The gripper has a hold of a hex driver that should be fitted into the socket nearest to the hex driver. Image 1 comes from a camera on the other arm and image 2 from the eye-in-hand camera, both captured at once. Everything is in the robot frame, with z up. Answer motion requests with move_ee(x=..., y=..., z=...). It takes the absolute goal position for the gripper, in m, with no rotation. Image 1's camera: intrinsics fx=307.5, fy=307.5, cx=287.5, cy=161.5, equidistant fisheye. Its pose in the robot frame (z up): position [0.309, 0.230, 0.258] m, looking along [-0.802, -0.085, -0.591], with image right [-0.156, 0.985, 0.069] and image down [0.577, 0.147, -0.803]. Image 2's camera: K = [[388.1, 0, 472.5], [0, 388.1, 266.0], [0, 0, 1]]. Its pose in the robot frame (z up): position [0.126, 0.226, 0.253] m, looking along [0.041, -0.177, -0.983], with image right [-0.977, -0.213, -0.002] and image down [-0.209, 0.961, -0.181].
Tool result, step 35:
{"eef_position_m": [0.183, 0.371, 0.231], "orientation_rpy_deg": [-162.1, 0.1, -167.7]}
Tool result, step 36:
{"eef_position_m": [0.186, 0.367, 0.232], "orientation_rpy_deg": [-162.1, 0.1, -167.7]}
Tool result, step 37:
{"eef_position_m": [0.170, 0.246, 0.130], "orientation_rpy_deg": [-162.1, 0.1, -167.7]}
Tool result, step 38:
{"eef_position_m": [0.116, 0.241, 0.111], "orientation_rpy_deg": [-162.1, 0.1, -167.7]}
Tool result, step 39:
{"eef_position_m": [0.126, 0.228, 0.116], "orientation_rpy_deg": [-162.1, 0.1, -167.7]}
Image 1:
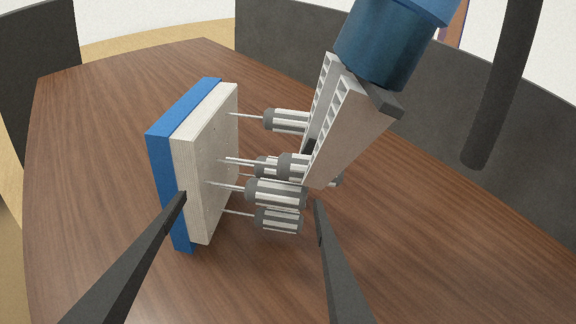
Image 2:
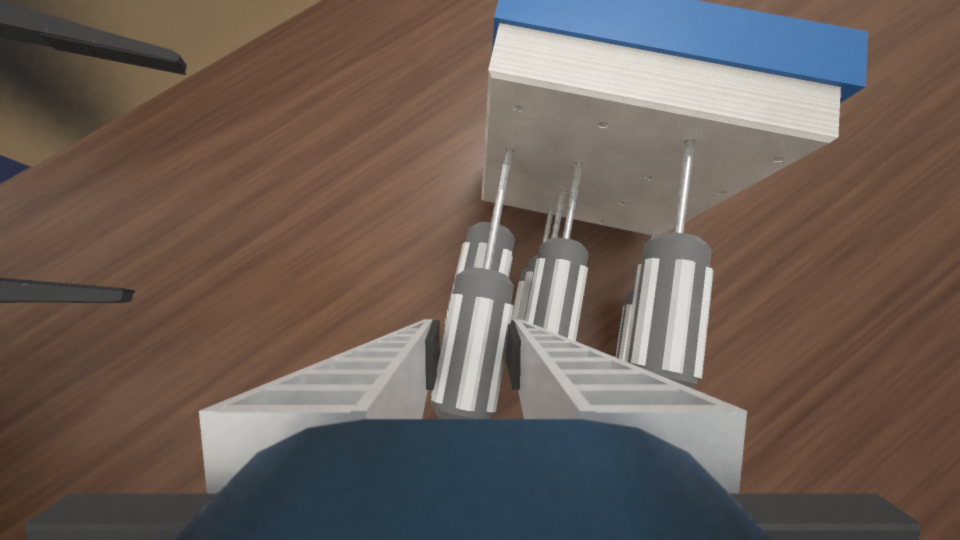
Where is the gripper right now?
[0.126, 0.228, 0.116]
